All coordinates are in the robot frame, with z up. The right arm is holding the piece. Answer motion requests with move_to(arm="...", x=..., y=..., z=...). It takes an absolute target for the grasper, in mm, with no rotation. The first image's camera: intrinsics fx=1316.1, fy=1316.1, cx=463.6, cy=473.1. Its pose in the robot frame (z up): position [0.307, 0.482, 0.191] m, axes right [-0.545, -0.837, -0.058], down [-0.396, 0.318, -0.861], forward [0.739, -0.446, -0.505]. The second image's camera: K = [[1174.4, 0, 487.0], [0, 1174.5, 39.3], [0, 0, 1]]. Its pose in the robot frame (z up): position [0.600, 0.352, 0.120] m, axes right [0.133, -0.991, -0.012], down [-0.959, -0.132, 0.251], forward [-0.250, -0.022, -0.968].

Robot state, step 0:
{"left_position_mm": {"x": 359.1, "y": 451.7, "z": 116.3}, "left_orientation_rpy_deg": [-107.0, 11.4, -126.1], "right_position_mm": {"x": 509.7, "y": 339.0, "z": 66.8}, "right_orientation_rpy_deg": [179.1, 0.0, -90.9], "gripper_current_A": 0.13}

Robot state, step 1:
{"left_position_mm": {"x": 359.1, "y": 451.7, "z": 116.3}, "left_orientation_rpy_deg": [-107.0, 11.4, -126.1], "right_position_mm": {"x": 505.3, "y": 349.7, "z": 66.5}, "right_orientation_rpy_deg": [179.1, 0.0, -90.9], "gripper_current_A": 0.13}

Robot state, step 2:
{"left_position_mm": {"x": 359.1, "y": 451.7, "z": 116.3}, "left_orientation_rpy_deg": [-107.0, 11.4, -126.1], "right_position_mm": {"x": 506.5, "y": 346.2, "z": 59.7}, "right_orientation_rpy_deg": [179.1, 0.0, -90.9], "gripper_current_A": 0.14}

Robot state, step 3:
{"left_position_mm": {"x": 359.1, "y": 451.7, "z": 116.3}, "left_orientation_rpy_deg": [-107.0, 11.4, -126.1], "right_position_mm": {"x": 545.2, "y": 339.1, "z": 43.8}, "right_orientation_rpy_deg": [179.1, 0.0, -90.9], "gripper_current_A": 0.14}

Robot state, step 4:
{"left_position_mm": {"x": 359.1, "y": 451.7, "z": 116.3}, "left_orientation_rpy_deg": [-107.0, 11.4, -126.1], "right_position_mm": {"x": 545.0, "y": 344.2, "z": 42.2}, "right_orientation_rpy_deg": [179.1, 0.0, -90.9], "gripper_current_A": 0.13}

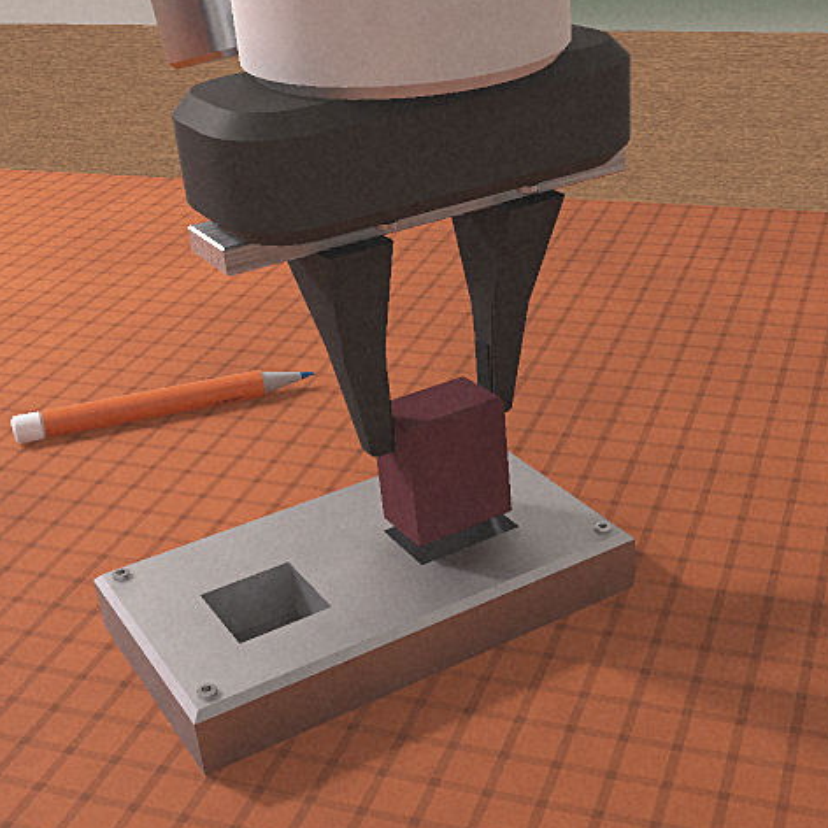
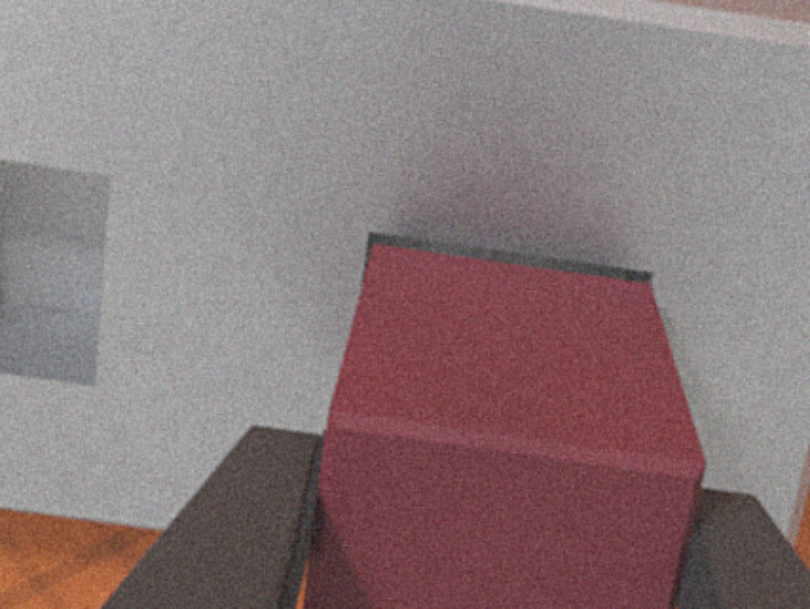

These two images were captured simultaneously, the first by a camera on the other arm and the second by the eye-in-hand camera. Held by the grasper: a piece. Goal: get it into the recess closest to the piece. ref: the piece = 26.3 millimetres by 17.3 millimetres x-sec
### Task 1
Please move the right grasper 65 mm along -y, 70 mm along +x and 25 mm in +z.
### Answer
move_to(arm="right", x=615.0, y=279.2, z=67.2)
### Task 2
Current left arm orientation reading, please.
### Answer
[-107.0, 11.4, -126.1]
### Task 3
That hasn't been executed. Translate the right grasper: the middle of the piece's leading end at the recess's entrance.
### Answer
move_to(arm="right", x=543.9, y=344.2, z=39.3)
